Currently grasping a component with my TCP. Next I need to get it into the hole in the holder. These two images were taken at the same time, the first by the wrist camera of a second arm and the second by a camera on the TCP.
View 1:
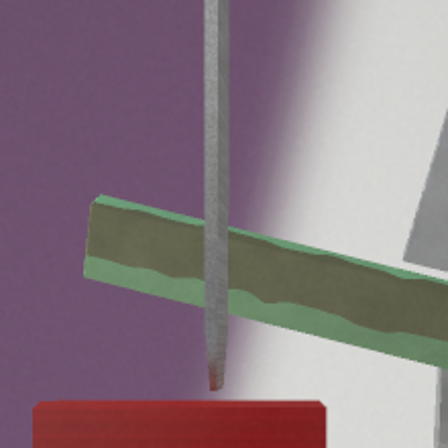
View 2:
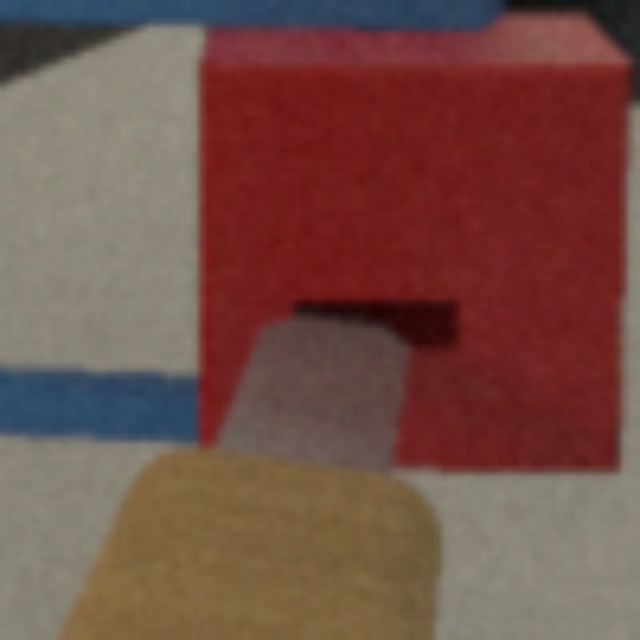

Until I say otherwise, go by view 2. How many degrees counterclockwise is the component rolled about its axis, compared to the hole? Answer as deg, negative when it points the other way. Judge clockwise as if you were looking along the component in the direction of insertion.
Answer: -7

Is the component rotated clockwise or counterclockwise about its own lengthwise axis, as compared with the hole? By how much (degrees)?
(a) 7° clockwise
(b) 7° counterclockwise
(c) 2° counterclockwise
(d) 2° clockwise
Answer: a

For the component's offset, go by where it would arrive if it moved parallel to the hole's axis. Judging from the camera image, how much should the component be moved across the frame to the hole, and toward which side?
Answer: 3.0 mm toward the right

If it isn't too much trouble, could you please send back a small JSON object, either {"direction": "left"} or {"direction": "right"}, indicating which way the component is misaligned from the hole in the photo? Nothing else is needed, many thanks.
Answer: {"direction": "left"}

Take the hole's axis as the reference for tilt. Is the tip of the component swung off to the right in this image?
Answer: Yes.

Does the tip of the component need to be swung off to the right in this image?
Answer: No.
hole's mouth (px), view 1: (217, 400)
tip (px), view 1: (216, 389)
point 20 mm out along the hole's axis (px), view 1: (217, 244)
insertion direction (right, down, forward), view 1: [0.00, 1.00, 0.03]
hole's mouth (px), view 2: (376, 324)
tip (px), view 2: (339, 326)
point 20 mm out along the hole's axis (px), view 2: (383, 377)
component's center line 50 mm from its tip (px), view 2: (298, 480)
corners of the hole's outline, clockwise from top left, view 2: (291, 301), (461, 302), (461, 348), (290, 347)
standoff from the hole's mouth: 1.4 mm
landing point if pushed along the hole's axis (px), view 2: (339, 323)
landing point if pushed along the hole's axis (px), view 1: (216, 400)
